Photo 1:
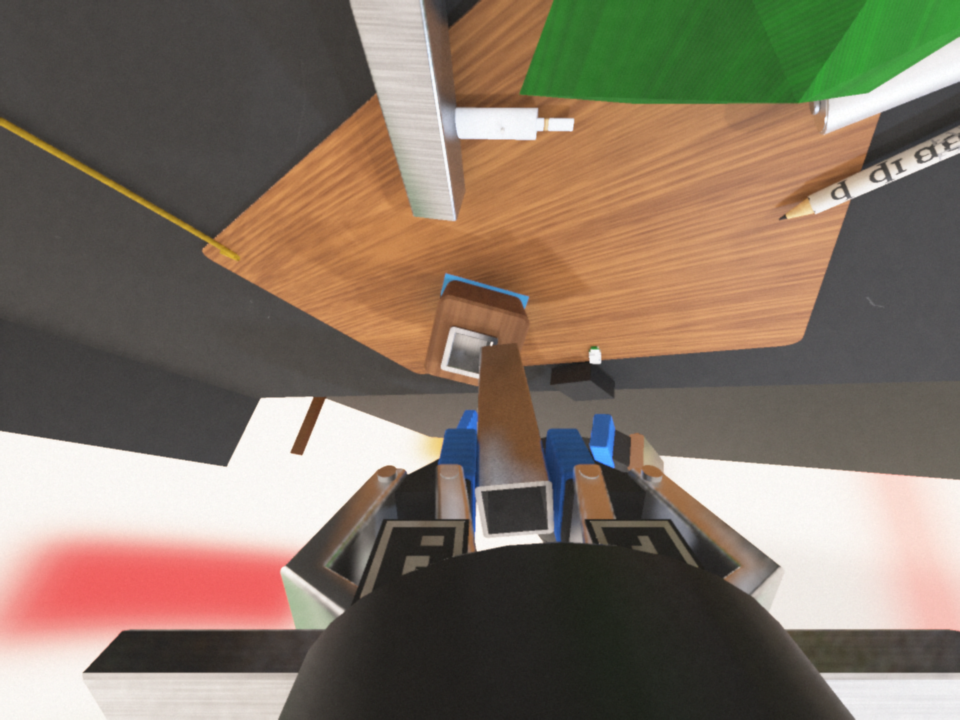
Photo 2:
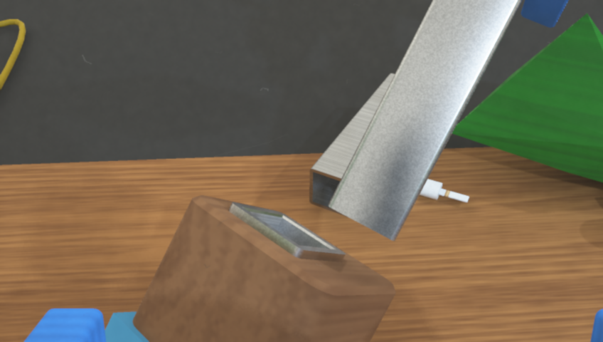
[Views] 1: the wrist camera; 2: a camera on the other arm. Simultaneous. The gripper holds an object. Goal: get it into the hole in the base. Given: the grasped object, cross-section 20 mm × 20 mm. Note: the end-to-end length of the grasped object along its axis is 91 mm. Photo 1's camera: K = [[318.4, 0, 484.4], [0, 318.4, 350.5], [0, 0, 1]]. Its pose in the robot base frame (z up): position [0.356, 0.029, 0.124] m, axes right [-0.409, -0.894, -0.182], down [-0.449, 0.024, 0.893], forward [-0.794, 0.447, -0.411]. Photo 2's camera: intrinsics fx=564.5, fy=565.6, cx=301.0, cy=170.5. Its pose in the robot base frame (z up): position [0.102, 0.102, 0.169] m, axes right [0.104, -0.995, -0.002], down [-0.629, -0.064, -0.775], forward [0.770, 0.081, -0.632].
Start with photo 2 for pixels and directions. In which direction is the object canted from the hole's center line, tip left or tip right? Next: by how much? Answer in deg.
0°
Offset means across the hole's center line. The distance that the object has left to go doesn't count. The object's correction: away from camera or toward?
Away from the camera.
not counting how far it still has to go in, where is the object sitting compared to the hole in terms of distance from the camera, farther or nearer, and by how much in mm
nearer, 2.2 mm
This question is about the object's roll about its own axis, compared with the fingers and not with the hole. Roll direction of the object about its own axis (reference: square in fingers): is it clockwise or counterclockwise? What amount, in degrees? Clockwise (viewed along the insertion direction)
Counterclockwise, 7°
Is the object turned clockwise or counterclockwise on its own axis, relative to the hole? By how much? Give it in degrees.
Counterclockwise, 23°
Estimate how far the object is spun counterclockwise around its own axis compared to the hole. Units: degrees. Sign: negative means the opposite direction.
23
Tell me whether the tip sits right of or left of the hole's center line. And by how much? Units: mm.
Right, 17.2 mm
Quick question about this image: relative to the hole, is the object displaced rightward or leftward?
It's displaced rightward.
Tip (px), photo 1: (500, 361)
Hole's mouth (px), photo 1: (468, 354)
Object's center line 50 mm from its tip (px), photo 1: (506, 419)
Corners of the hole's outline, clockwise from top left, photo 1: (455, 333), (491, 342), (481, 373), (447, 365)
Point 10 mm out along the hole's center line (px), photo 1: (468, 362)
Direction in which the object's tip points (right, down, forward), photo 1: [0.00, -0.41, 0.91]
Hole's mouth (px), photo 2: (290, 228)
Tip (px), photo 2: (363, 220)
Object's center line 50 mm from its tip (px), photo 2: (447, 57)
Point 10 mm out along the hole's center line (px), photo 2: (305, 197)
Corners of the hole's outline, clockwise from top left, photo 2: (245, 208), (283, 215), (333, 248), (298, 244)
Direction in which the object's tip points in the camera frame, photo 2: [-0.45, 0.89, 0.09]
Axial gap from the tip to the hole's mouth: 12.2 mm
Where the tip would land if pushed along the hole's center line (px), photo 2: (343, 258)
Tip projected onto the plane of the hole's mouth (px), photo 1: (499, 352)
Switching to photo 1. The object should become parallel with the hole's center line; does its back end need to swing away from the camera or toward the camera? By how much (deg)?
0°
